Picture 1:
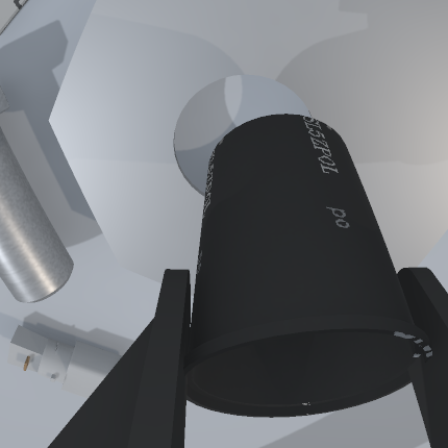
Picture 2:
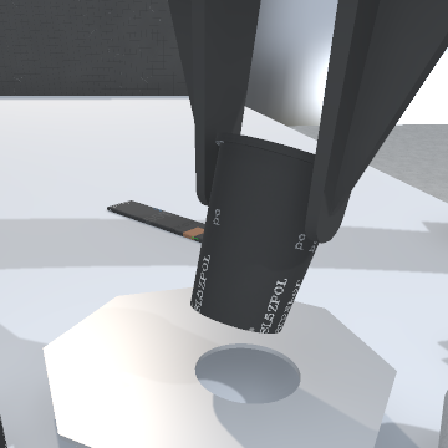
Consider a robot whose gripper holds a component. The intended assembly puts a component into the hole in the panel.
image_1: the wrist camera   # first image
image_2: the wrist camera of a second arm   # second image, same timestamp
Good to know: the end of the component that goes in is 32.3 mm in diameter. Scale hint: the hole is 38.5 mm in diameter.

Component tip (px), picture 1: (279, 170)
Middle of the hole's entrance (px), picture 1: (245, 145)
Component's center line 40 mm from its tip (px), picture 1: (300, 333)
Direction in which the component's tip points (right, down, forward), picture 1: [-0.02, -0.74, 0.68]
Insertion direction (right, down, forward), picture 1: [-0.02, -0.47, 0.88]
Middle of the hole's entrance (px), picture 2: (247, 371)
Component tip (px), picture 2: (235, 316)
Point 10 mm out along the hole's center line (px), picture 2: (250, 347)
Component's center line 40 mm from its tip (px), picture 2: (274, 189)
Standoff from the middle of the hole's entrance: 2.01 cm
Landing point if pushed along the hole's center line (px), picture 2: (230, 365)
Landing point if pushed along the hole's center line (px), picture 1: (270, 139)
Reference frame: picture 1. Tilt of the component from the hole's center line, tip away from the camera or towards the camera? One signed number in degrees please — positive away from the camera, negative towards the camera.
-19
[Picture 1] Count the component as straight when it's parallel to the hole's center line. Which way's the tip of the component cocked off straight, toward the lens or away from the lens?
Toward
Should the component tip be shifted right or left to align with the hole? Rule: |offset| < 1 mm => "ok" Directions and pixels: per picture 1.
Left
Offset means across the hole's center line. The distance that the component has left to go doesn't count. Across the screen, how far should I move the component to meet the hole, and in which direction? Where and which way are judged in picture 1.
6.9 mm to the left
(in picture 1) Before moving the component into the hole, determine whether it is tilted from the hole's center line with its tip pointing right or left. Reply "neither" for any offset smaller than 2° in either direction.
Right
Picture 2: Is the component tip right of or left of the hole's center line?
Left
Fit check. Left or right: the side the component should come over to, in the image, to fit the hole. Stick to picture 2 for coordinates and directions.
Right
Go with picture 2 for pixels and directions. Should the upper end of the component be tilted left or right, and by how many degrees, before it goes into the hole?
Left, 11 degrees
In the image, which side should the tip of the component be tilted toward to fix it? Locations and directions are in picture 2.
Right
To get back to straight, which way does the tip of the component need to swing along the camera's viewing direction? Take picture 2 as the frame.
Away from the camera
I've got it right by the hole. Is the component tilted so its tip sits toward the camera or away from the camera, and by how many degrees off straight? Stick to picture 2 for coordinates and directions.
Tip toward the camera, 16°
